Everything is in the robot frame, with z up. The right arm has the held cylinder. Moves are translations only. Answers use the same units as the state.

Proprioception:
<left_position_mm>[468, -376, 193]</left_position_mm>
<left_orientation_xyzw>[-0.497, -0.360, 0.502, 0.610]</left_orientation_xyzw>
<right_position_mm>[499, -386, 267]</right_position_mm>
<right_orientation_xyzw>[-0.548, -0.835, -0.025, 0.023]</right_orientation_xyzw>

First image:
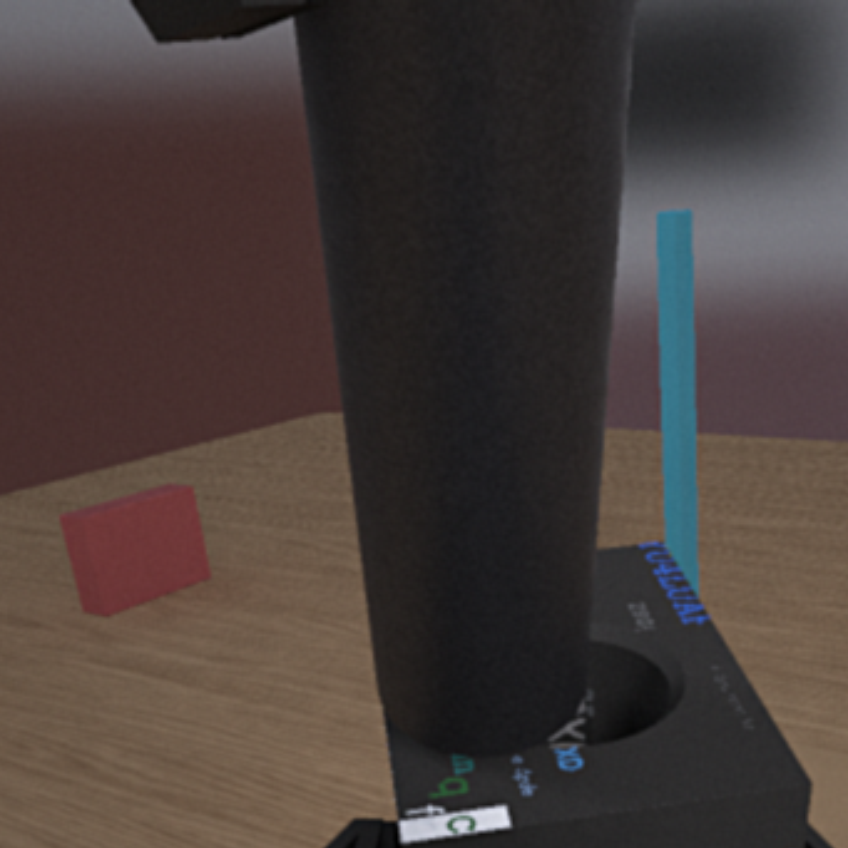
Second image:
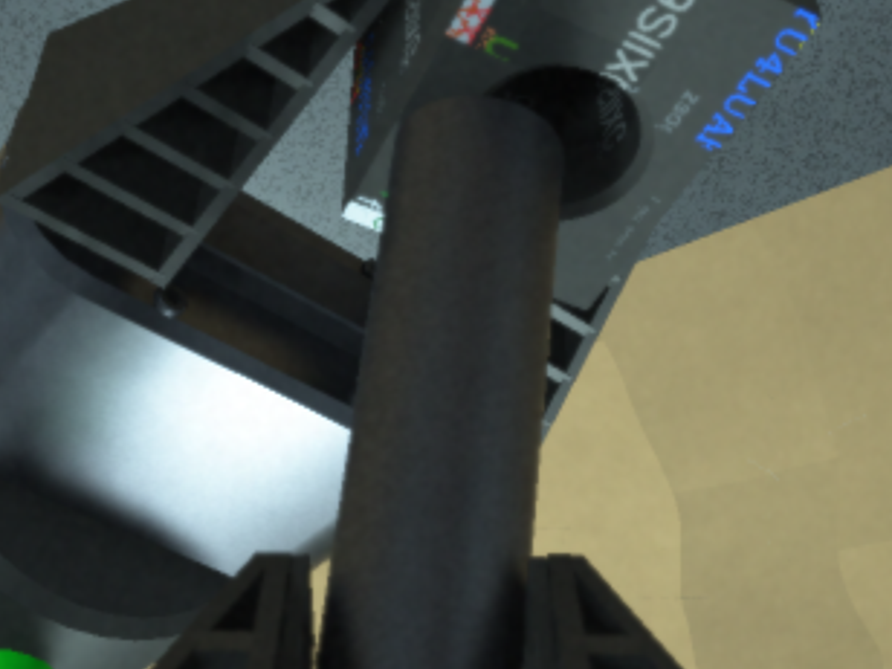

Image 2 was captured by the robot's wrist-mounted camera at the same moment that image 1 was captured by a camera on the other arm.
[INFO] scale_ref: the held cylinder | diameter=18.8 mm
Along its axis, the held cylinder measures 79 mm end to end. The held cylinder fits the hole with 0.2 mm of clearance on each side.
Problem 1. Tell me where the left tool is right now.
[468, -376, 193]
